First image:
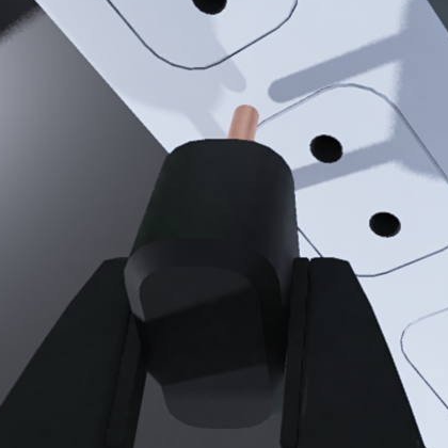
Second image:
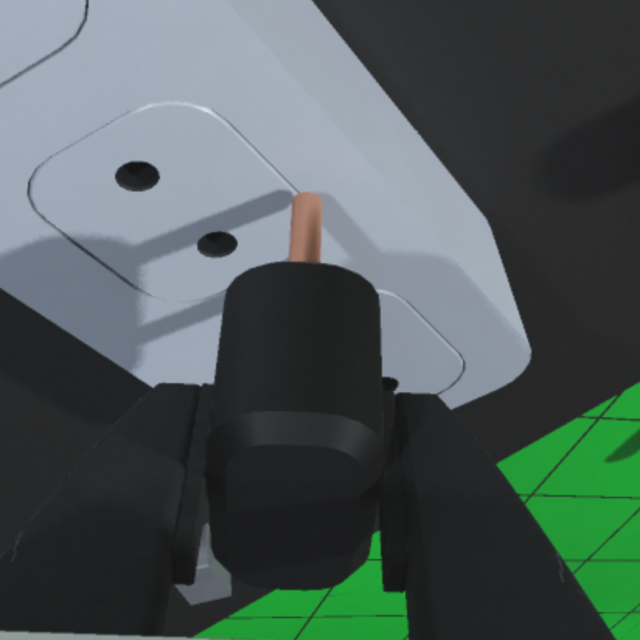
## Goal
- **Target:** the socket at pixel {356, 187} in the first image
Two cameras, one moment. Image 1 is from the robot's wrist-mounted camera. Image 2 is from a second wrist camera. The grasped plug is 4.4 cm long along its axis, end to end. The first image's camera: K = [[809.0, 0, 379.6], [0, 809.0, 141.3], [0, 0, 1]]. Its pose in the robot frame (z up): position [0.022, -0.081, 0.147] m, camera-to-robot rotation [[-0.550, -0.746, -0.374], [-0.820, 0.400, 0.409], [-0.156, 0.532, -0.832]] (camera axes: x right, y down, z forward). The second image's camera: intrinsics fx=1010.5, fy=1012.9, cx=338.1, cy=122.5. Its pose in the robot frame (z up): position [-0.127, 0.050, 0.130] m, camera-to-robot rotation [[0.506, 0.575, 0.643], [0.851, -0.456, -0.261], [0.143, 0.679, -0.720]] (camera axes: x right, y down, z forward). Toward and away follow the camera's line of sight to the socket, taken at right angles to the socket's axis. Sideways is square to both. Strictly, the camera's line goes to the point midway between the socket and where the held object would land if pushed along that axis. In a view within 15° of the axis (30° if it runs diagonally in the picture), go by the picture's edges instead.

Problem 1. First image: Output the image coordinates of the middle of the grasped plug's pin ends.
[251, 158]

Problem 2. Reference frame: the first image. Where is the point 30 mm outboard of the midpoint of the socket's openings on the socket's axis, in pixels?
[320, 302]

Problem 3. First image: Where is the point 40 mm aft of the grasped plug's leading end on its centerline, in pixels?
[214, 332]

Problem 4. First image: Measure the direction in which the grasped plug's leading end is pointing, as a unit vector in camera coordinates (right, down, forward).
[0.00, -0.58, 0.81]

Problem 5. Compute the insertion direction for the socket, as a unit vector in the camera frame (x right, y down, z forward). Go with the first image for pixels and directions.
[0.16, -0.53, 0.83]

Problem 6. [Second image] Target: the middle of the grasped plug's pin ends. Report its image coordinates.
[305, 246]

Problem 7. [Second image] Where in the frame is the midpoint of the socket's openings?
[179, 212]

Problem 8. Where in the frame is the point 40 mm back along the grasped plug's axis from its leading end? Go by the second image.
[293, 492]

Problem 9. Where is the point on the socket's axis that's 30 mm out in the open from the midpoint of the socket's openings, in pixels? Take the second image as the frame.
[186, 393]

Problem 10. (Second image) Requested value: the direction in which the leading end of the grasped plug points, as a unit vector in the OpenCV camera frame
[0.01, -0.64, 0.77]

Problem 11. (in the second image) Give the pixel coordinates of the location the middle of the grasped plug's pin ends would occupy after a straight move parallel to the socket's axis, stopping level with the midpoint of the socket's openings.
[303, 232]

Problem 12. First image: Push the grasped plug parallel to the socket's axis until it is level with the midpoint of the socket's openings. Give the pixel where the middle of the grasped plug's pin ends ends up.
[256, 149]

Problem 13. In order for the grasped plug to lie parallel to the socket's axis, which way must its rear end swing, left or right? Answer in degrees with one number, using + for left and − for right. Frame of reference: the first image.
9

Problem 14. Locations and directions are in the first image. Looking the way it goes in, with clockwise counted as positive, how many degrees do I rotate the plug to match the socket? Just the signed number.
-34
